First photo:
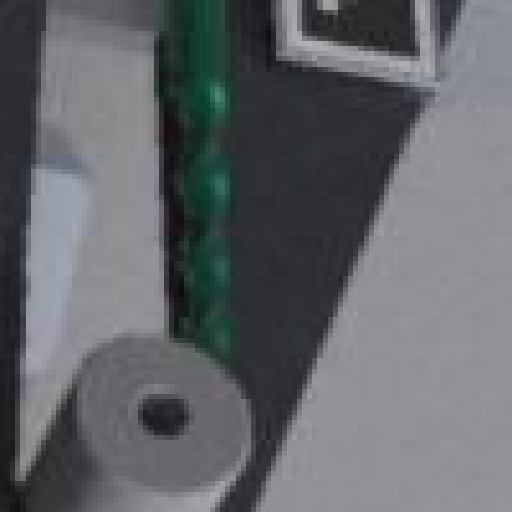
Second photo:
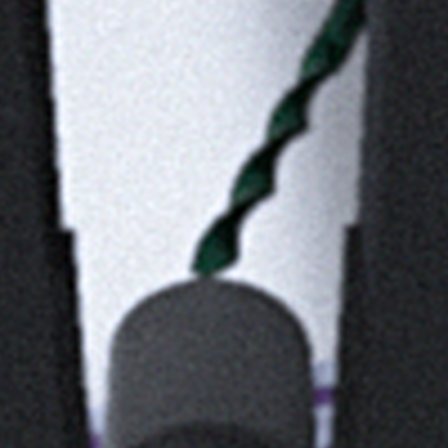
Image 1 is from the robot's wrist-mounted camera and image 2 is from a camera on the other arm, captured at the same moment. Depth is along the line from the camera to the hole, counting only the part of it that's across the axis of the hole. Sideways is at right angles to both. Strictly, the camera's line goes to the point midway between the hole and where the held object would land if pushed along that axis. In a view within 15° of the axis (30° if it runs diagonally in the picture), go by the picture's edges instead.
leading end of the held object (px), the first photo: (205, 341)
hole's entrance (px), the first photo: (163, 412)
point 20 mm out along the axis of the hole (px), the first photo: (251, 263)
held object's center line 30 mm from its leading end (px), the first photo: (196, 61)
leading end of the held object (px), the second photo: (209, 268)
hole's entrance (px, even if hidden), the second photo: (210, 358)
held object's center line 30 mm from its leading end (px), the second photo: (328, 53)
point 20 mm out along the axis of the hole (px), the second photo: (209, 186)
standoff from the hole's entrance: 10 mm
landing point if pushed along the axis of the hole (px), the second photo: (209, 357)
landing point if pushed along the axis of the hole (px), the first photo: (163, 412)
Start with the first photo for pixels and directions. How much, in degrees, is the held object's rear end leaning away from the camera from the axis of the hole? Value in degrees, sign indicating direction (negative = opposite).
-9
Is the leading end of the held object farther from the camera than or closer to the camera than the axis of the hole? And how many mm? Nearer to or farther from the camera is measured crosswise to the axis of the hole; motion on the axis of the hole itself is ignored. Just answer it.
0 mm
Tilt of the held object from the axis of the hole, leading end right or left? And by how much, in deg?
right, 17°
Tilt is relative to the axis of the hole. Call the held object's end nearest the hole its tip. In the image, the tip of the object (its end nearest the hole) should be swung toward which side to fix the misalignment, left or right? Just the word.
left
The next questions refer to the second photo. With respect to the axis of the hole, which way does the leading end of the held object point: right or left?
left
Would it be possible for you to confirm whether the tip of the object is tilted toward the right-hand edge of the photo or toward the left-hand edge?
It is tilted toward the left-hand edge.
